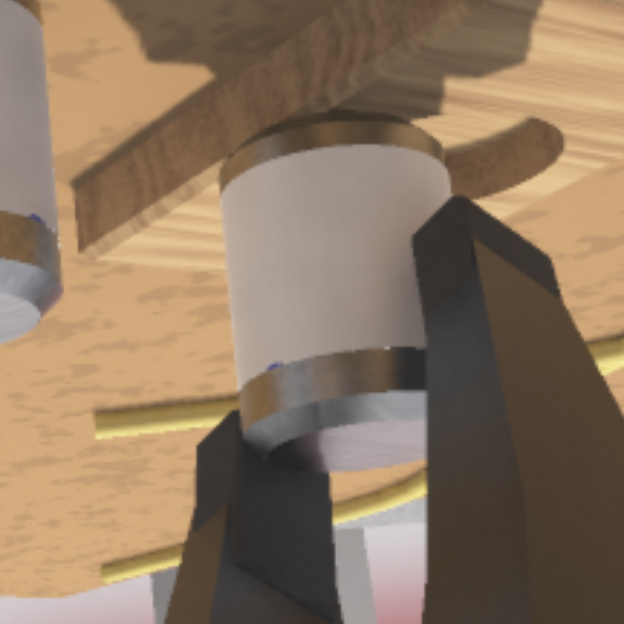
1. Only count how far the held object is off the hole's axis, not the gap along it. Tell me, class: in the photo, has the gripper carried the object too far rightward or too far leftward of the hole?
It has carried it too far leftward.
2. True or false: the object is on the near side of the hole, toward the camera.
True
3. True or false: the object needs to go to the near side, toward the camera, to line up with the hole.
False
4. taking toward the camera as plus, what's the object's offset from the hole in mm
+11 mm
